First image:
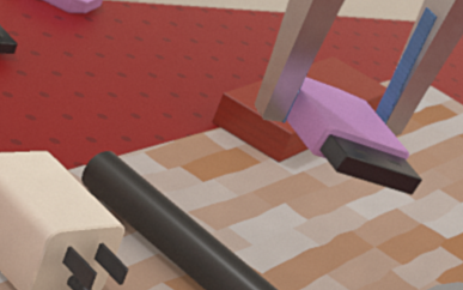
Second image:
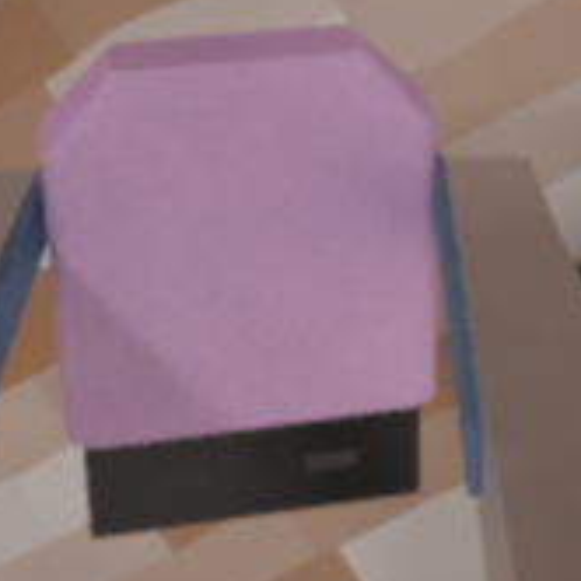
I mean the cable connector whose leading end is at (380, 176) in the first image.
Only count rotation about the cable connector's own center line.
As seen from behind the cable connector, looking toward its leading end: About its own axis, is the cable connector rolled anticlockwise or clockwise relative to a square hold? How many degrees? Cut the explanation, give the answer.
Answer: Anticlockwise, 10°

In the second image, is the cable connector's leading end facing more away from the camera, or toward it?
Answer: Away

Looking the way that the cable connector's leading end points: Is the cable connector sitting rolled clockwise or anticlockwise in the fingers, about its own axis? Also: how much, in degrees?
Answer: Anticlockwise, 10°

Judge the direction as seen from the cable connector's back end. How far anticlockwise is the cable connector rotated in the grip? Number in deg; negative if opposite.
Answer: 10

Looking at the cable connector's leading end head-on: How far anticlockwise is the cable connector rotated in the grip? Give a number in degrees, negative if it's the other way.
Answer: -10
